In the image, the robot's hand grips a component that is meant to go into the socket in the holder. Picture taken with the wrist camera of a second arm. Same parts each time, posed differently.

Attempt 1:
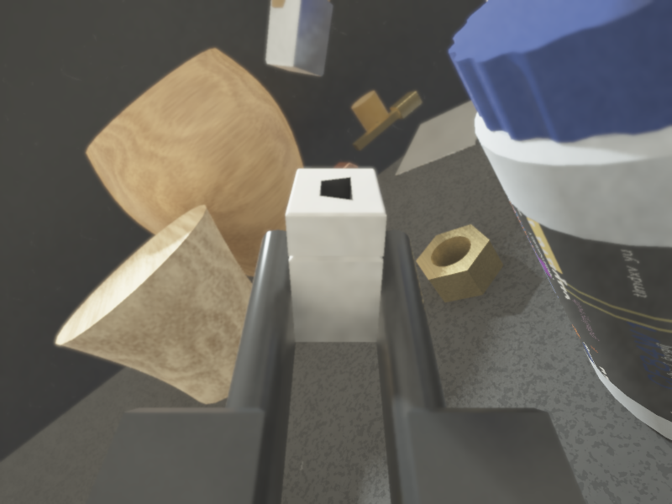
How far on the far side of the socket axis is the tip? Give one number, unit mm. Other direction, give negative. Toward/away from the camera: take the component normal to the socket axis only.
-2
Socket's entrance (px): (336,187)
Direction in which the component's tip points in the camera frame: [-0.16, 0.92, 0.35]

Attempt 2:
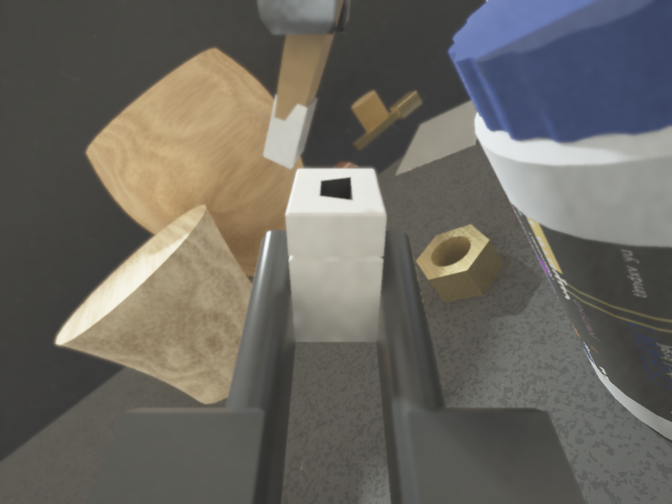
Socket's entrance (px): (336,187)
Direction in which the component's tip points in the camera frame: [-0.30, 0.82, 0.50]

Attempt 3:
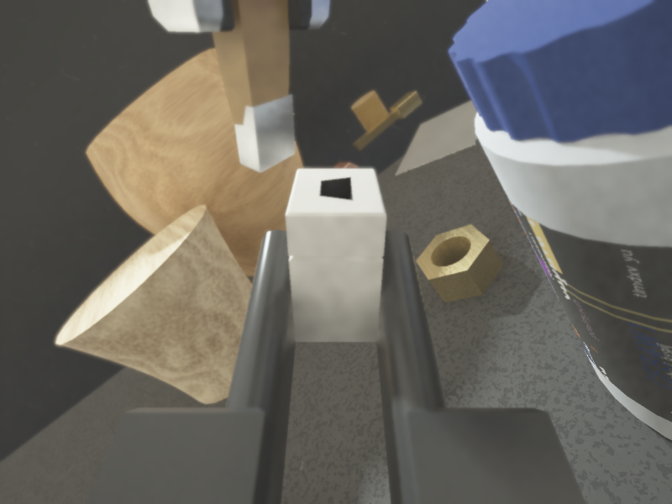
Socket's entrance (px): (336,187)
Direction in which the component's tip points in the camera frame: [0.00, 0.84, 0.55]

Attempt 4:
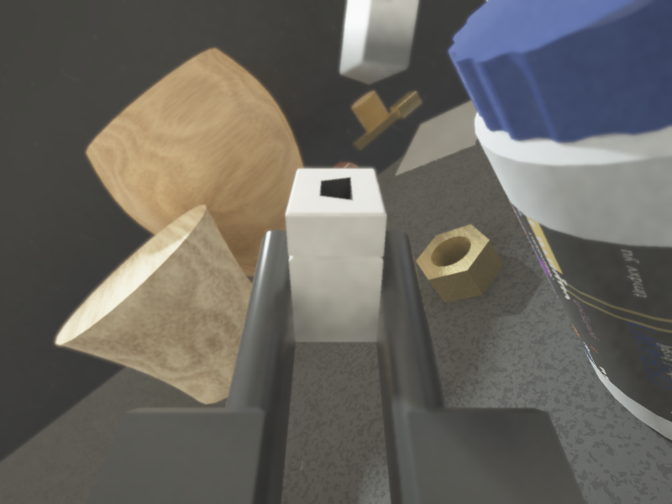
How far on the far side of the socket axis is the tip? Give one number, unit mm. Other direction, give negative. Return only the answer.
-10
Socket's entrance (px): (336,187)
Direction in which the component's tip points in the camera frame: [-0.13, 0.97, 0.20]

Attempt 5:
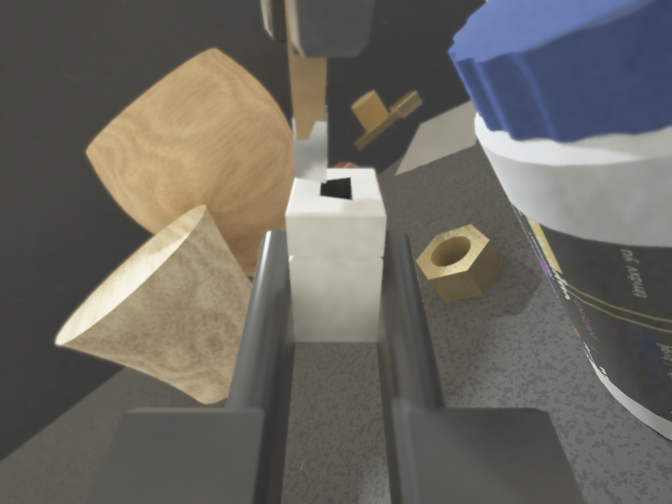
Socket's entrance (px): (336,187)
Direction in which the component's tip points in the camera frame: [-0.02, 0.82, 0.57]

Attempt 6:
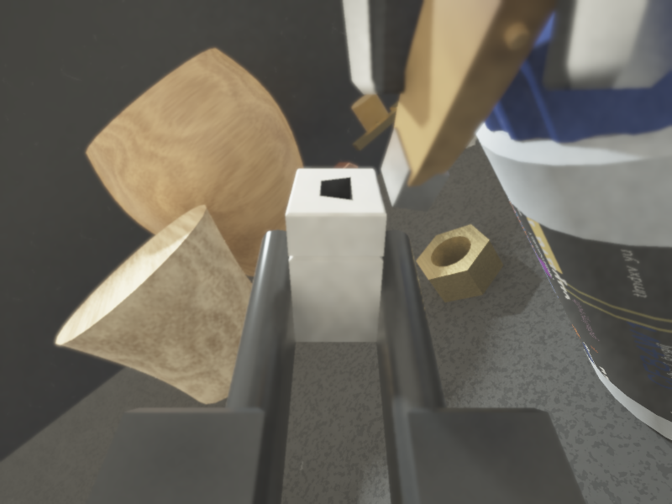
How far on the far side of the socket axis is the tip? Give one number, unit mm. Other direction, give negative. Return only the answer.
-6
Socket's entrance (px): (336,187)
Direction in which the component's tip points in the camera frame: [-0.09, 0.41, 0.91]

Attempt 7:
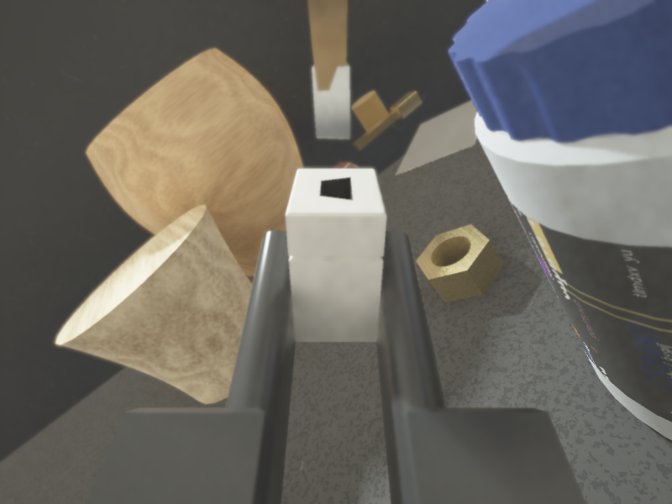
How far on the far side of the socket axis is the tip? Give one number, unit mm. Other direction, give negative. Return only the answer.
-1
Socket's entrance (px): (336,187)
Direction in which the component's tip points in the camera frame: [0.04, 0.87, 0.49]

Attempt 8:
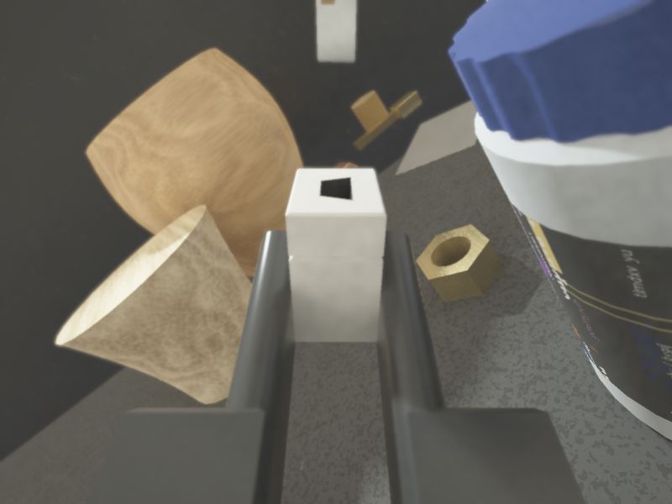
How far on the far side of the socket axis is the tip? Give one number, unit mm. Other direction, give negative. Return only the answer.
0
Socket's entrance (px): (336,187)
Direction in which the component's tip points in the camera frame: [0.00, 0.85, 0.52]
